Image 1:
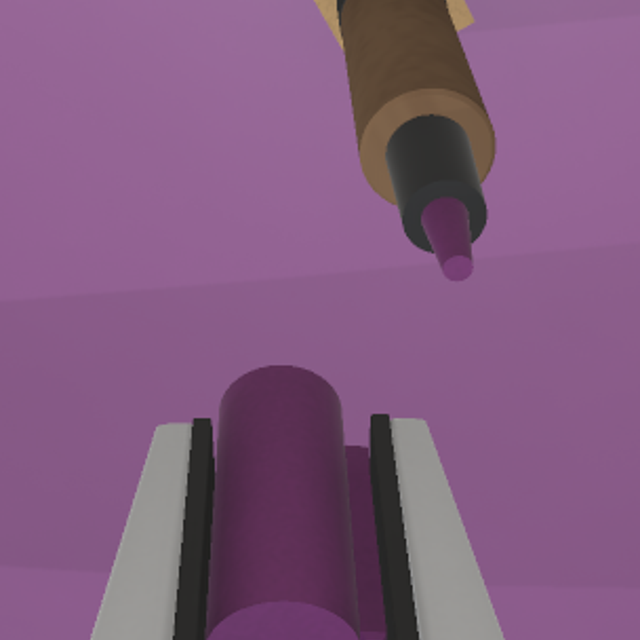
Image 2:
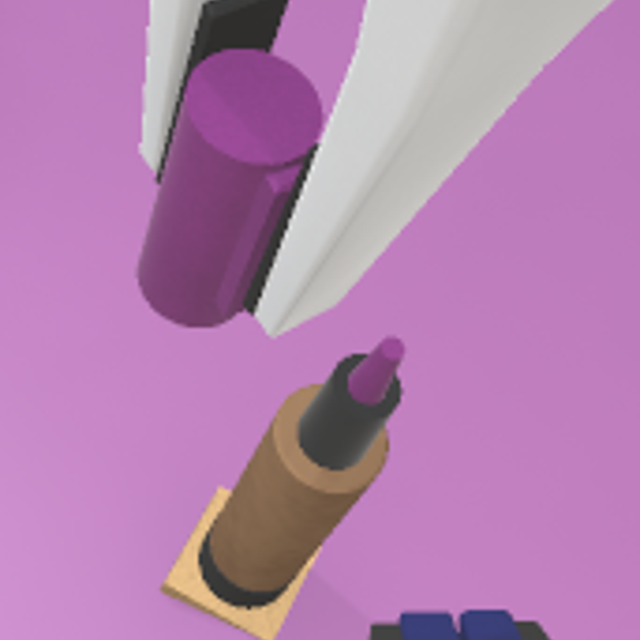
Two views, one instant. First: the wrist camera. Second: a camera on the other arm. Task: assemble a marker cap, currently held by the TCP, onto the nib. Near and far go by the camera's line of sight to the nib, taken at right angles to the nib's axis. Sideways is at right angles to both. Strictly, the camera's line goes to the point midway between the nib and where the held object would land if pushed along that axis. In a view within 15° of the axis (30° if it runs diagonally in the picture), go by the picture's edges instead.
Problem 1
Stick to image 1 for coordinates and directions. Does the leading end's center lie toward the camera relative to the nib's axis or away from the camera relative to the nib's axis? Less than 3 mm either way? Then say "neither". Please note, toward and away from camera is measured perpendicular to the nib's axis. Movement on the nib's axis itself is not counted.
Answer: Away
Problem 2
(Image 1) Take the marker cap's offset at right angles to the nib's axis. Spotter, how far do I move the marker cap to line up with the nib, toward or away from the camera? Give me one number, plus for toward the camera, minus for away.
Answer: +16.0 mm
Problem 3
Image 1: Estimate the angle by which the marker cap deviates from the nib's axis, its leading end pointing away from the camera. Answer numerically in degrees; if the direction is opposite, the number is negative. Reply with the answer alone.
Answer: 0.0
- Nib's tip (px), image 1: (457, 268)
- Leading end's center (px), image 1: (280, 412)
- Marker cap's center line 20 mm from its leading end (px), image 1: (281, 541)
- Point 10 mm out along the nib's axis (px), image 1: (471, 322)
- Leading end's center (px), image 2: (193, 278)
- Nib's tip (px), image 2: (392, 348)
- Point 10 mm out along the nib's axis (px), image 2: (419, 309)
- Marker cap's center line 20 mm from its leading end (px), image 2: (226, 185)
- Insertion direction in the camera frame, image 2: [-0.24, 0.40, 0.89]
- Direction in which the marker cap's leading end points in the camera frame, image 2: [-0.24, 0.40, 0.89]
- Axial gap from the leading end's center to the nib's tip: 1.3 mm
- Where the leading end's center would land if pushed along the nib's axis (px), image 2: (191, 284)
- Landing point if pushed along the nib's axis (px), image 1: (280, 405)
